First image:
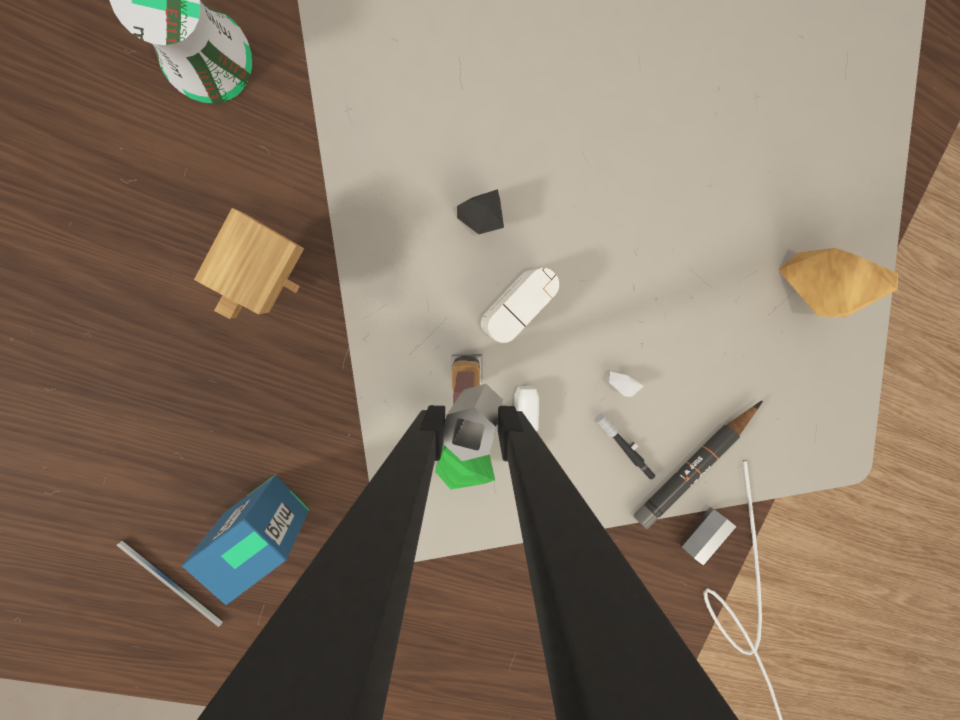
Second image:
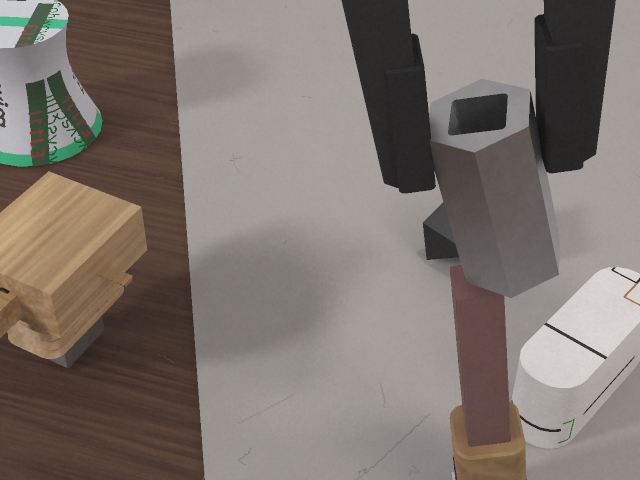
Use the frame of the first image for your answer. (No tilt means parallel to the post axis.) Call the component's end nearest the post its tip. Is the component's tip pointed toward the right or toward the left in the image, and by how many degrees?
Toward the right, 8°
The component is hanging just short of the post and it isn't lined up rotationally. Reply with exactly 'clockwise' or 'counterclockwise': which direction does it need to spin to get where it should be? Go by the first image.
counterclockwise
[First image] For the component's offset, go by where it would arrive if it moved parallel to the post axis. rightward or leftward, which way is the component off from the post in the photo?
rightward
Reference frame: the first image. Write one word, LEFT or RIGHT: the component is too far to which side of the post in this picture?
RIGHT
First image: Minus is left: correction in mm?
-7 mm
